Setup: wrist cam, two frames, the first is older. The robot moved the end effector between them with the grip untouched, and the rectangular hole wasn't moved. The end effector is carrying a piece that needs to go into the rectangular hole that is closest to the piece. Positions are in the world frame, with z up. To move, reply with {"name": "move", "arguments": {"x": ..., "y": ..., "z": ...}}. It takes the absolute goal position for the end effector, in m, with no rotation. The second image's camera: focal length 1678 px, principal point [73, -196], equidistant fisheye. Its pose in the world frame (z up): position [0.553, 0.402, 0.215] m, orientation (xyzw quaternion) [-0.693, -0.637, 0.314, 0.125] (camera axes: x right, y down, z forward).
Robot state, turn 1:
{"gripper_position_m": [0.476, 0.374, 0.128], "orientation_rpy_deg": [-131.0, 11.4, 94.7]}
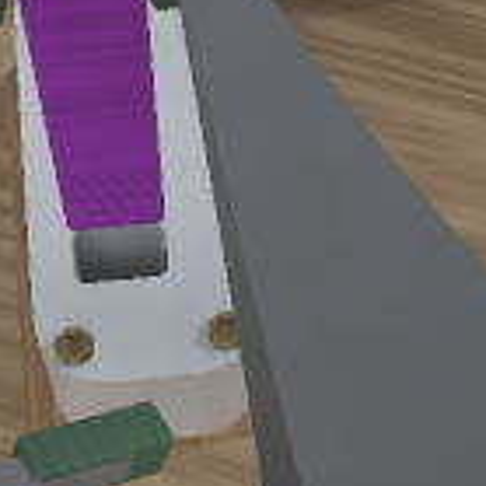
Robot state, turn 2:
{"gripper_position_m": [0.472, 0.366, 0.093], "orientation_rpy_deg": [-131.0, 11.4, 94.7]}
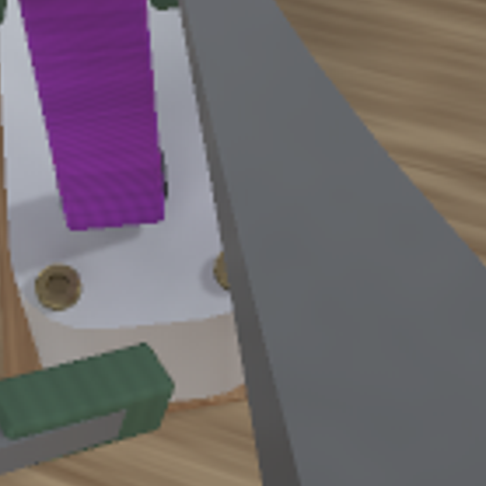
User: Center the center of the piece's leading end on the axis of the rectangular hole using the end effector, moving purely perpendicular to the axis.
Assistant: {"name": "move", "arguments": {"x": 0.468, "y": 0.366, "z": 0.093}}
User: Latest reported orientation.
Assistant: [-131.0, 11.4, 94.7]
